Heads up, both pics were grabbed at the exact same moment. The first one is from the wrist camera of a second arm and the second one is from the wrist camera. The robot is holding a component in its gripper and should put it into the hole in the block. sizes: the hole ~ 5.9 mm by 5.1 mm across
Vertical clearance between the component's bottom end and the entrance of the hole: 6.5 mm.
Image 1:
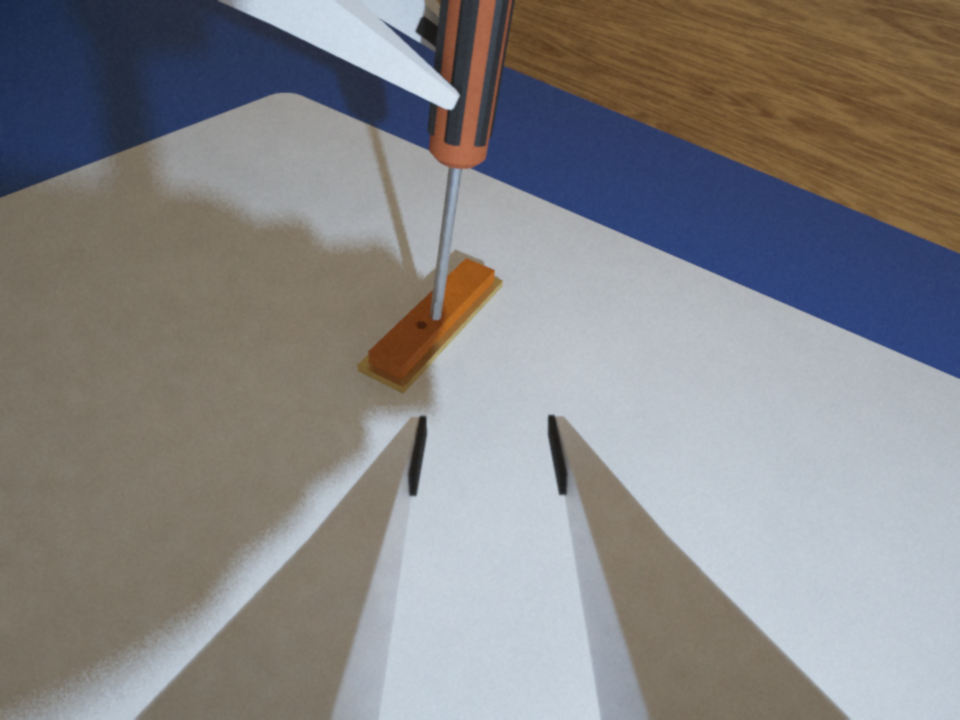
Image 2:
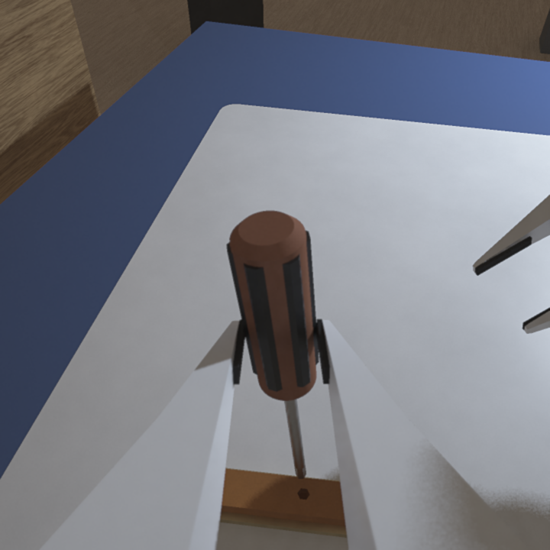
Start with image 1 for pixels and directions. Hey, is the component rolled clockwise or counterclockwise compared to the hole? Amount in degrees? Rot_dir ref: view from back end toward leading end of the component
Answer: Counterclockwise, 7 degrees
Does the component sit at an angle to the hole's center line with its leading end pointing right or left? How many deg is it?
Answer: Left, 4 degrees
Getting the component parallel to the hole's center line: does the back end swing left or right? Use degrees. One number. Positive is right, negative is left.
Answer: -4
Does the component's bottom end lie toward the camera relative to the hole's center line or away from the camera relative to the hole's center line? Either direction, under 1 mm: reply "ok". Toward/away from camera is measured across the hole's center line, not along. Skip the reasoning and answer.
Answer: Toward
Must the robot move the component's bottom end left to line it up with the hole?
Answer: Yes
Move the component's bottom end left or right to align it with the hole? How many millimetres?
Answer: Left, 6.2 mm
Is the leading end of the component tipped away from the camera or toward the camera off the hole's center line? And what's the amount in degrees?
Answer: Toward, 4 degrees
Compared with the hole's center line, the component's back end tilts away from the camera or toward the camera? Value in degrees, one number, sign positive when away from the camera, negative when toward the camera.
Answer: 4
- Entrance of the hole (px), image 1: [421, 325]
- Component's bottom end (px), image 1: [435, 317]
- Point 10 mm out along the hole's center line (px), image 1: [421, 308]
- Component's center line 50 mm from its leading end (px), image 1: [448, 217]
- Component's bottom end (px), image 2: [301, 474]
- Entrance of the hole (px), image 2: [303, 493]
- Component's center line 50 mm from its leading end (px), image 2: [292, 416]
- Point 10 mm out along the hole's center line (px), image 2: [304, 485]
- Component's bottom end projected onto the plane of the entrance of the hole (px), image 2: [300, 480]
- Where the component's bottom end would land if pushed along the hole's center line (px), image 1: [434, 328]
